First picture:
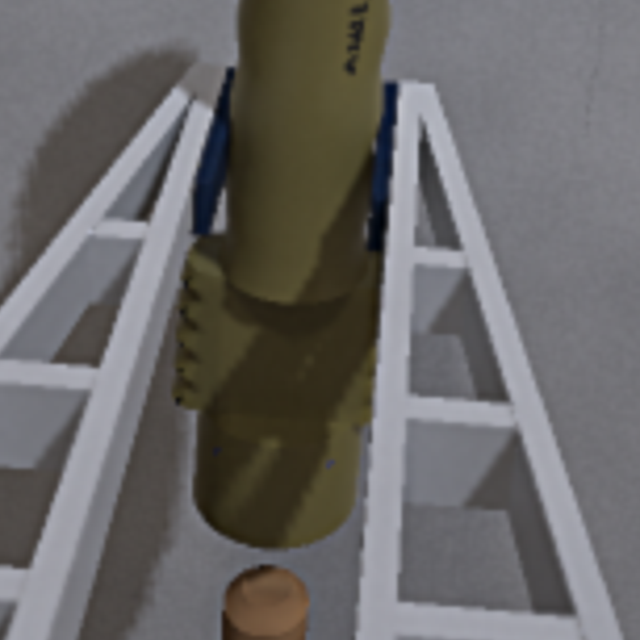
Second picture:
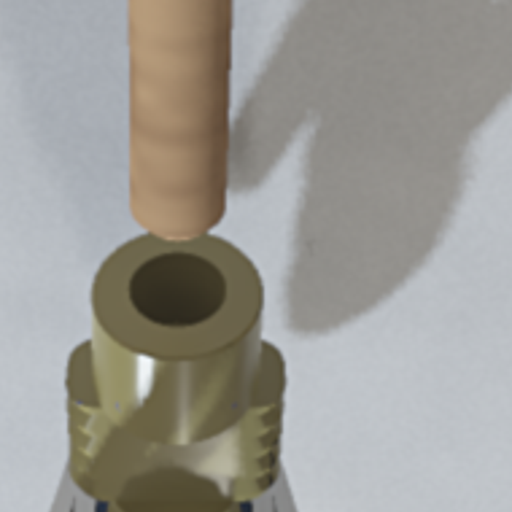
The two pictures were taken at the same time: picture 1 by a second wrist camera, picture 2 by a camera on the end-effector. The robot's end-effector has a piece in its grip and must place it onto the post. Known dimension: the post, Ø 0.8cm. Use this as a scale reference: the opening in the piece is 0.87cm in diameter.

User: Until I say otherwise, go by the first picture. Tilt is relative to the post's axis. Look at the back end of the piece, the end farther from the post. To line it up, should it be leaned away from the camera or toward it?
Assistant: Toward it
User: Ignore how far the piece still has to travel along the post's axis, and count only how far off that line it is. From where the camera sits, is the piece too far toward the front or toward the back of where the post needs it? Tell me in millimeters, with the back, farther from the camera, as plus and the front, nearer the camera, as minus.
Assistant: +2.0 mm
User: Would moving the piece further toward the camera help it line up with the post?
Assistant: Yes
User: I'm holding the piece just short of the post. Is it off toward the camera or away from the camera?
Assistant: It's off away from the camera.
